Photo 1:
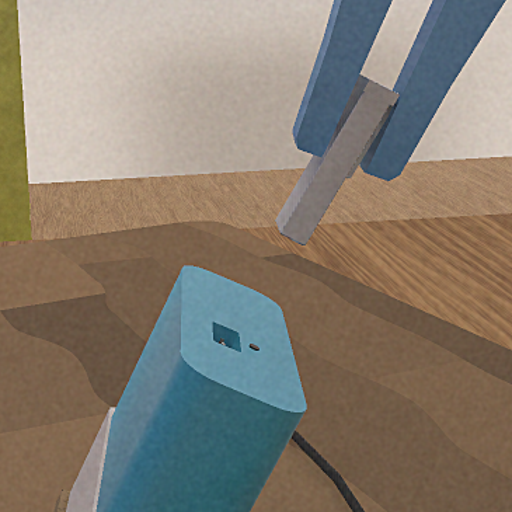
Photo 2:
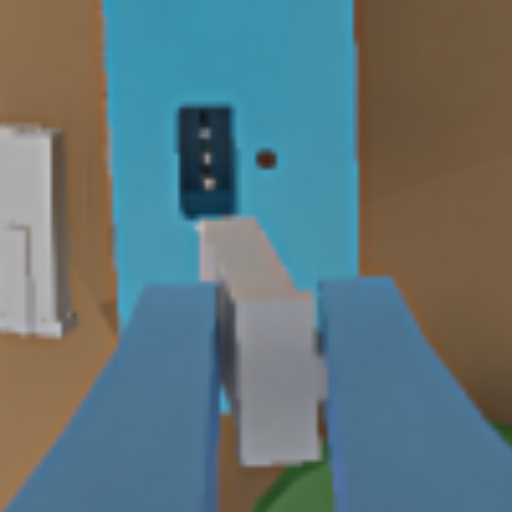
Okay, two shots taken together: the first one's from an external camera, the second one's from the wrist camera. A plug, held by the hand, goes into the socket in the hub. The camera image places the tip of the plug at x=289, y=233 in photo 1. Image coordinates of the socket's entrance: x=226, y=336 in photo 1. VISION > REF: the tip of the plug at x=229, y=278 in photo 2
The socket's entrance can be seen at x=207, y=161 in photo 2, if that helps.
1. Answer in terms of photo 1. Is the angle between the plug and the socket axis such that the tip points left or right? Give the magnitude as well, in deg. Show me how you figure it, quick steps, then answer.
Tip at x=289, y=233
20 mm back along its center line: x=349, y=132
If it were straight, that would be at x=342, y=129
The difference has a component of 7.7 px right
At about 5.96 px/mm, that's 7.7 / 5.96 = 1.3 mm
Its tail end leans asin(1.3 / 20) = 4° that way, so its tip points left
Final answer: Left, 4°
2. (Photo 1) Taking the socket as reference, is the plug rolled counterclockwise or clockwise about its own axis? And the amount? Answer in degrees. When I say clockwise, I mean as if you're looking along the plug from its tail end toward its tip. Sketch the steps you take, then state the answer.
Across its tip, its midline runs from x=276, y=227 to x=301, y=239
Matched to the socket, that would run from x=276, y=227 to x=301, y=239
So it's rolled about 0°
Final answer: 0°
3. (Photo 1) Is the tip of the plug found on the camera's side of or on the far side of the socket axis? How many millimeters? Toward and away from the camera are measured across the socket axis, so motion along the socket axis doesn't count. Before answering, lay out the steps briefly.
Photo 1: tip at x=289, y=233, socket at x=226, y=336
Photo 2: tip at x=229, y=278, socket at x=207, y=161
Let g be the gap along the axis, d the offset away from photo 1's camera, and s the offset to the right in photo 1
s ≈ 1.7 mm
In photo 1 it looks 21.3 mm out along the axis: 0.96 g + 0.3 d = 21.3
In photo 2 it looks 10.0 mm out along the axis: 0.21 g - 0.93 d + 0.29 s = 10.0
Solving: g = 23.7 mm, d = -4.9 mm
Final answer: Camera's side, 4.9 mm
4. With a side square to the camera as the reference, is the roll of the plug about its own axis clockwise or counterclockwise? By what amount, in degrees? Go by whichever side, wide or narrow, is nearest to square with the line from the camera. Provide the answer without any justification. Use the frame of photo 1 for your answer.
Counterclockwise, 12°
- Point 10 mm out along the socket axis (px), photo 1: x=249, y=290
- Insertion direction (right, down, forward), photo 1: [-0.36, 0.86, 0.36]
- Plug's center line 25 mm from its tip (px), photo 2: x=269, y=365
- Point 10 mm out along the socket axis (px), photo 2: x=211, y=185
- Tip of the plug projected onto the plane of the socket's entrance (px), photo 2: x=218, y=211
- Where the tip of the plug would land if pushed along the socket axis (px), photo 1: x=231, y=347
